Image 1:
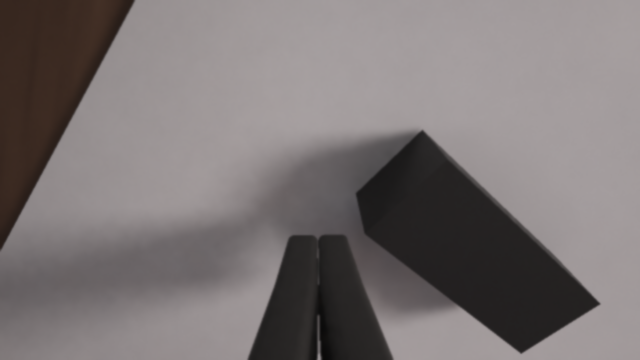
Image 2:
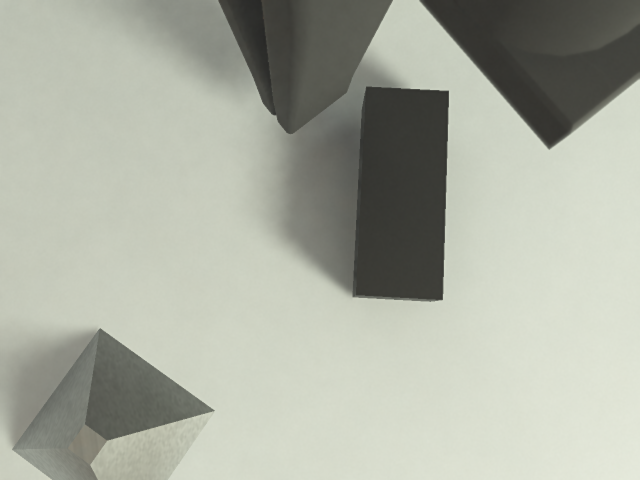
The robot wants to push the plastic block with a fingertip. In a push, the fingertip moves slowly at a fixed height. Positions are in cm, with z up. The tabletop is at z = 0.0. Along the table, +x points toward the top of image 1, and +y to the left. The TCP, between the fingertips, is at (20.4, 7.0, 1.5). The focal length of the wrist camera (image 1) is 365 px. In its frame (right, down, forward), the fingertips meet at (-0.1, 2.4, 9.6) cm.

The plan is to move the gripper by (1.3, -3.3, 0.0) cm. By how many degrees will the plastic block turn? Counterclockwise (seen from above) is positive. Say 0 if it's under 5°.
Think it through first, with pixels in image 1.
The push goes from (317, 272) to (452, 229).
In image 1, it goes mostly right.
The center of mass is at (474, 246). Projected to the push's height, it's at (482, 259).
The push's line passes above the center of mass.
Pushing right, above the center of mass, turns it clockwise.
Answer: -37

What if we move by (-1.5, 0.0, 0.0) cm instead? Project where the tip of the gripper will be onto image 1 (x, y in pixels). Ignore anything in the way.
(318, 315)

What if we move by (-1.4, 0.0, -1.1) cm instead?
(317, 284)

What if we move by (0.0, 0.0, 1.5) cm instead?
(318, 315)
